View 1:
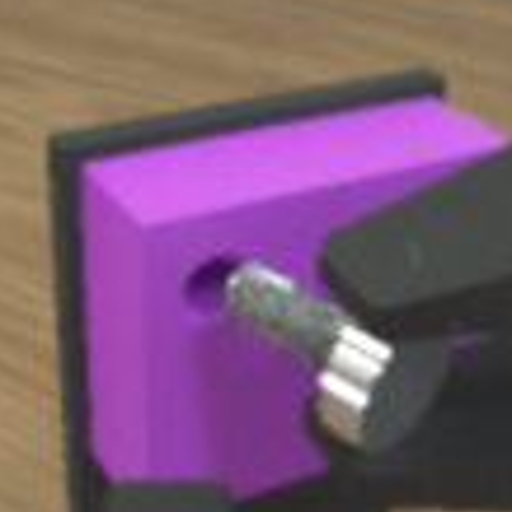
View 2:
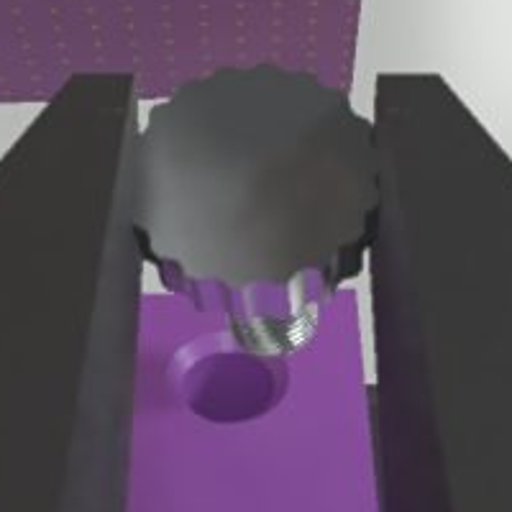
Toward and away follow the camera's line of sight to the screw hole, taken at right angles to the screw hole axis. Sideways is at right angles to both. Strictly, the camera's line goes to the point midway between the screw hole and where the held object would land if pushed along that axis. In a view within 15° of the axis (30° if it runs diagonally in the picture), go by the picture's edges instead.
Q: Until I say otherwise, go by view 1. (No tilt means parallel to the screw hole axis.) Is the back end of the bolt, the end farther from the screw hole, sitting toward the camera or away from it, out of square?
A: Away from it
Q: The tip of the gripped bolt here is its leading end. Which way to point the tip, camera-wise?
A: Away from the camera.
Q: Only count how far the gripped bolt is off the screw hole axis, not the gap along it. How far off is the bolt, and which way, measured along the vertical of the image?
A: 3 mm toward the top
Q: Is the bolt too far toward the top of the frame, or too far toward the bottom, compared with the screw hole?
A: Too far toward the top
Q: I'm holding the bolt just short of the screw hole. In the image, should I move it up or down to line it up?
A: down
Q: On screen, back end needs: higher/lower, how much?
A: Lower, 12°
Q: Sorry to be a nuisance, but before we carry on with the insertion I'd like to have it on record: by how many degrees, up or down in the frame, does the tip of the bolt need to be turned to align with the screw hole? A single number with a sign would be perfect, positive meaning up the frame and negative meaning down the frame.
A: +12°
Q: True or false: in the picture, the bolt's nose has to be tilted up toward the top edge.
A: True
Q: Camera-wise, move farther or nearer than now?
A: Farther
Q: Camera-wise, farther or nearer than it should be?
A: Nearer
